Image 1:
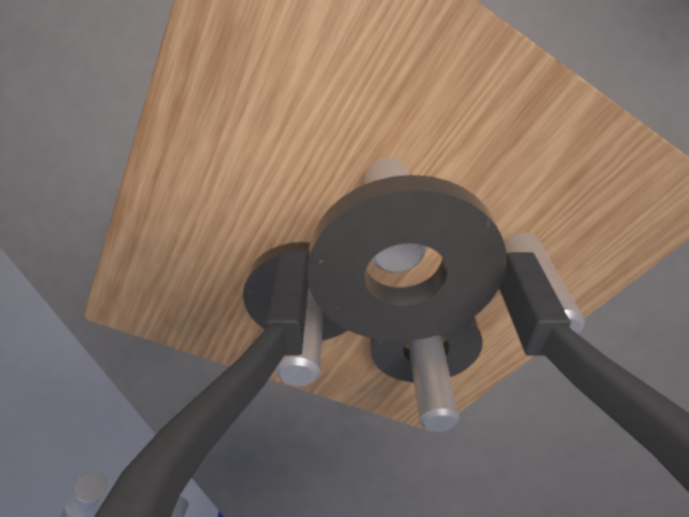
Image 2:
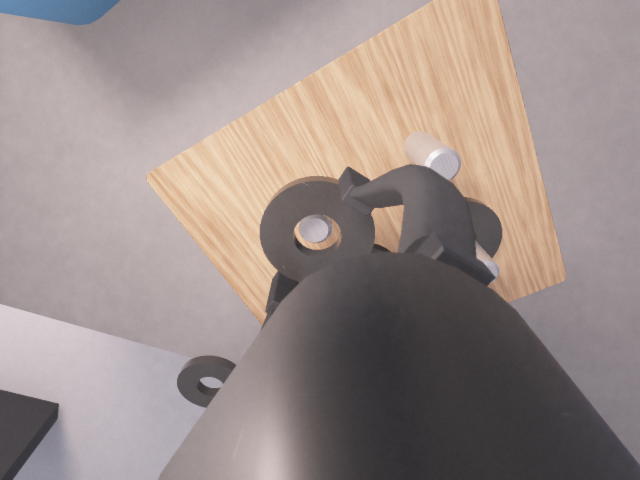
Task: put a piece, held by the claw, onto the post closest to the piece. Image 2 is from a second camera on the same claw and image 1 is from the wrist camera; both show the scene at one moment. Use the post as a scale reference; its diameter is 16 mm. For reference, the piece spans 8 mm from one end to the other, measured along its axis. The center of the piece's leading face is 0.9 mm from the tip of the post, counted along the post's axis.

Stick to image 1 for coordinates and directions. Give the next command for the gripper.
It's lined up and straight, so slide it straight on.
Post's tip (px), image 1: (398, 255)
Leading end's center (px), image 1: (402, 258)
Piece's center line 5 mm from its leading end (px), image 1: (404, 270)
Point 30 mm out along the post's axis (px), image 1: (410, 337)
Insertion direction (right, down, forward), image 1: [0.00, -0.63, 0.78]
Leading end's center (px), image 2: (317, 229)
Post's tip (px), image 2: (315, 230)
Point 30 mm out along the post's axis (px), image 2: (314, 262)
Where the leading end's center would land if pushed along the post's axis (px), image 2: (317, 228)
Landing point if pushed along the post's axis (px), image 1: (402, 256)
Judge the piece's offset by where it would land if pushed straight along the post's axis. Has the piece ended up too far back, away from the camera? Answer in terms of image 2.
No
